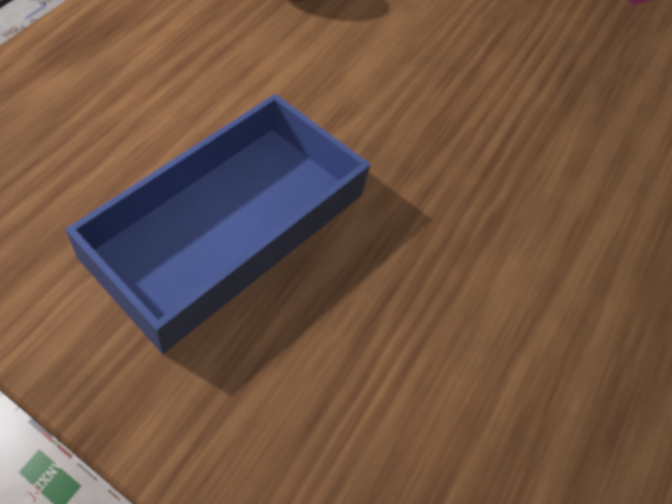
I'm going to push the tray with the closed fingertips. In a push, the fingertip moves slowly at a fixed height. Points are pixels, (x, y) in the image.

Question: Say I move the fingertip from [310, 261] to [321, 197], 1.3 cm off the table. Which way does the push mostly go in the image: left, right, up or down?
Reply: up

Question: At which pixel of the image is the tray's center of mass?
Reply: [224, 216]

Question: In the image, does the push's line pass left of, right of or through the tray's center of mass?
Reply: Right of it

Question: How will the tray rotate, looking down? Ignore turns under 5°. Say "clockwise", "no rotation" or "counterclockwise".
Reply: counterclockwise
